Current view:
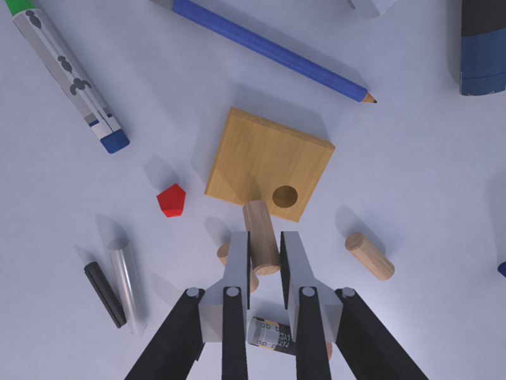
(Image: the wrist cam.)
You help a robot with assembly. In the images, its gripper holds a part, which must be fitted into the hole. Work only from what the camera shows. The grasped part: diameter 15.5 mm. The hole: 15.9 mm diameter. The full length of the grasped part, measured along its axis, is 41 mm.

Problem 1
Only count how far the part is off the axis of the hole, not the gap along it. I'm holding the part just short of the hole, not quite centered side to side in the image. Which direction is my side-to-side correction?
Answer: Rightward.
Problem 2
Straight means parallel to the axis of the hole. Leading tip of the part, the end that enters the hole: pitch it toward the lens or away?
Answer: Away
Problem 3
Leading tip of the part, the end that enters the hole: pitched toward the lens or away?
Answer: Toward the lens
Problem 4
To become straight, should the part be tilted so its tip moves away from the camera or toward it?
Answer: It should be tilted so its tip moves away from the camera.
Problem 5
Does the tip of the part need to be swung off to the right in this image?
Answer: Yes.
